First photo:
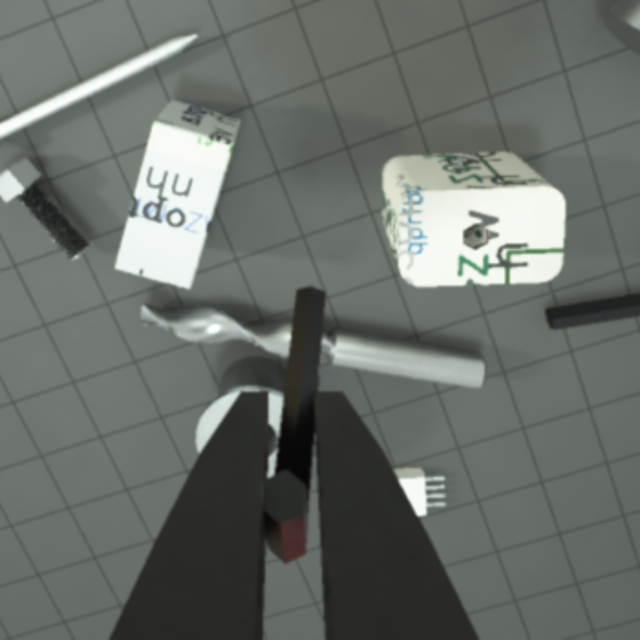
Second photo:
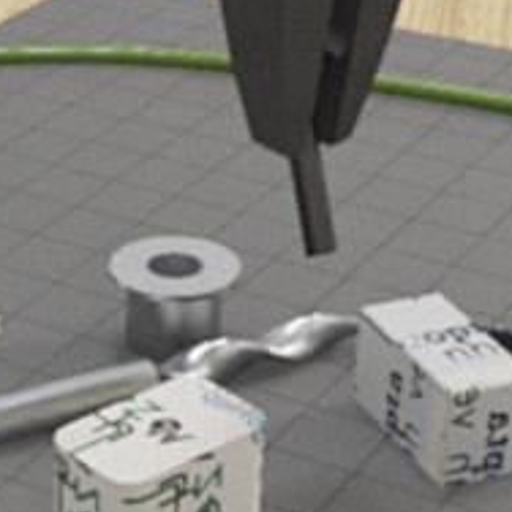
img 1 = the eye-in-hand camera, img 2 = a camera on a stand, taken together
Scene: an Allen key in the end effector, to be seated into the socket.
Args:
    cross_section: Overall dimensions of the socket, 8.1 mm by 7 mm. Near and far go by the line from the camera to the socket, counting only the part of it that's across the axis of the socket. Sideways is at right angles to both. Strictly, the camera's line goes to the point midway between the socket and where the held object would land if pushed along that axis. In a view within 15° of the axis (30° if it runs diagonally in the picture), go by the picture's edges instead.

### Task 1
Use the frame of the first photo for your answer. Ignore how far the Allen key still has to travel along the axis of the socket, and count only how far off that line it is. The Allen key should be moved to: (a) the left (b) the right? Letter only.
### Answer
b
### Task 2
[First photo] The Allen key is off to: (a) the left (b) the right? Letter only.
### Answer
a
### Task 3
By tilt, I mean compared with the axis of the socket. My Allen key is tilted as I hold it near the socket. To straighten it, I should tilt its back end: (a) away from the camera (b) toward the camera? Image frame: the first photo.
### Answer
b
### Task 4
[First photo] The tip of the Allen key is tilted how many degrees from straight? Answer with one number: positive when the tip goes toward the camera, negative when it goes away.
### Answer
+23.4°
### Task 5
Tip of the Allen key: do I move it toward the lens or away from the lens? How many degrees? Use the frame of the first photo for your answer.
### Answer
Away from the lens, 23.4°
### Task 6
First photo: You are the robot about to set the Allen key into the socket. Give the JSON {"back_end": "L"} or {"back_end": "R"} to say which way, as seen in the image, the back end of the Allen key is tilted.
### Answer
{"back_end": "L"}
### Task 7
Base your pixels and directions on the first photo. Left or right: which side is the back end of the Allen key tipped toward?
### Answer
Left
